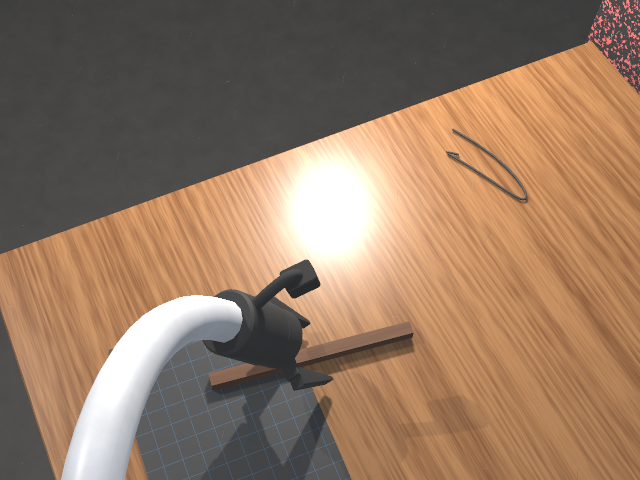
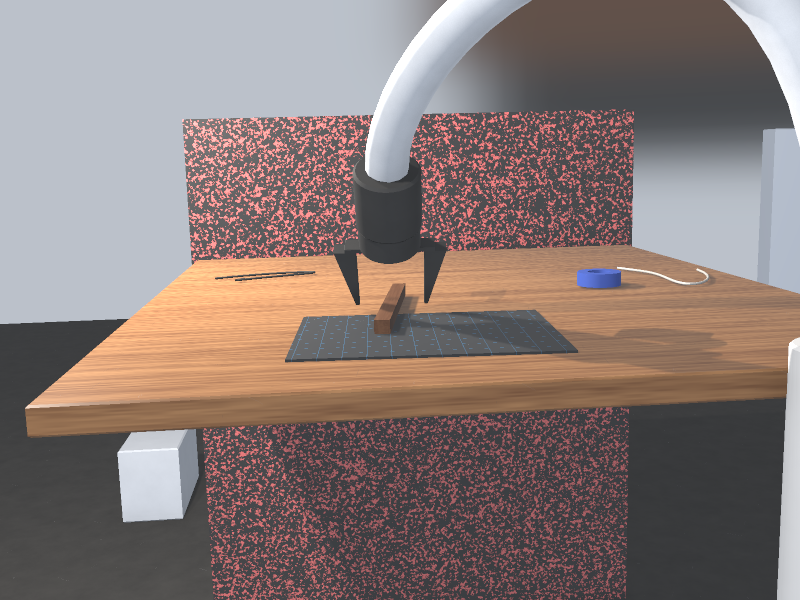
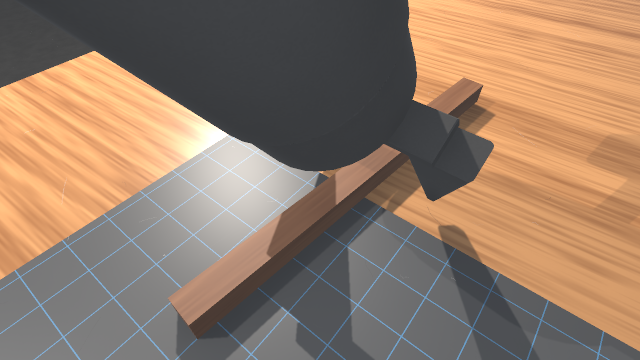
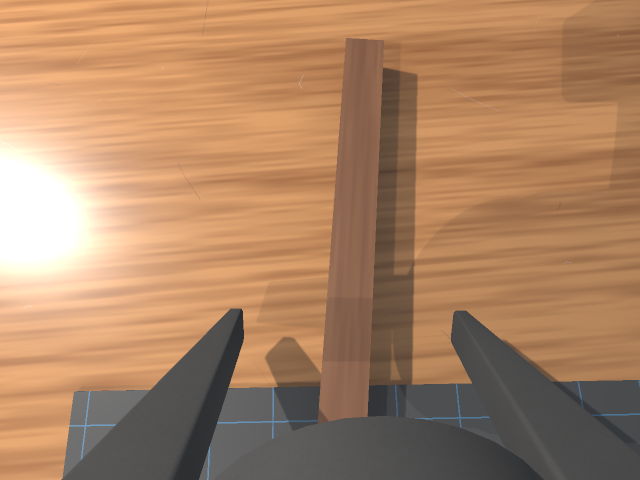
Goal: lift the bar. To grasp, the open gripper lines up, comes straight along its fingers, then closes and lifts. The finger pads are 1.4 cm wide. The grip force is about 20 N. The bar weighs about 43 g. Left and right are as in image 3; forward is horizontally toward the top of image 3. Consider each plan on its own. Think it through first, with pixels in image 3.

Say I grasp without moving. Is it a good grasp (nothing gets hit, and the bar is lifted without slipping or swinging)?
Open fingertips: (329, 134) and (433, 188)
Their height above the table: 1.2 cm
Way in: clear.
The fingers overlap it by 0.9 cm from their tips.
Width at the pads: 1.7 cm
Once gripped, the pads press on it head-on.
Weight: about 43 g
Center of mass: (370, 169)
The pads can hold that.
Answer: Yes.

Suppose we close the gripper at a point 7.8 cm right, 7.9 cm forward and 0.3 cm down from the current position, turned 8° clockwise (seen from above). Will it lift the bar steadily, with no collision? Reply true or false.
Open fingertips: (421, 77) and (508, 117)
Their height above the table: 0.9 cm
Way in: clear.
The fingers overlap it by 1.2 cm from their tips.
Width at the pads: 1.7 cm
Once gripped, the pads press on it head-on.
Weight: about 43 g
Center of mass: (370, 169)
The pads can hold that.
Answer: true

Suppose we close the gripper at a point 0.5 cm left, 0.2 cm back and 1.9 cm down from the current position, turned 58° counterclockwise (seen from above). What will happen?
Open fingertips: (310, 195) and (419, 169)
Their height above the table: -0.6 cm
Way in: a finger hits the bar at (320, 197).
Answer: A finger hits the bar on the way in.

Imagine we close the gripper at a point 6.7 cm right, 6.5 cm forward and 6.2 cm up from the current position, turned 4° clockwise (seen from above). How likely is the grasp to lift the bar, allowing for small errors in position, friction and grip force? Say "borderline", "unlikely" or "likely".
Open fingertips: (428, 4) and (544, 38)
Their height above the table: 7.4 cm
Way in: clear.
Between the pads: nothing. They close 6.7 cm short of it.
Answer: unlikely

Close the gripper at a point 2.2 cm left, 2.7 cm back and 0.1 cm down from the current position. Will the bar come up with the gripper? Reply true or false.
Open fingertips: (295, 161) and (402, 226)
Their height above the table: 1.1 cm
Way in: clear.
The fingers overlap it by 1.0 cm from their tips.
Width at the pads: 1.7 cm
Once gripped, the pads press on it head-on.
Weight: about 43 g
Center of mass: (370, 169)
The pads can hold that.
Answer: true
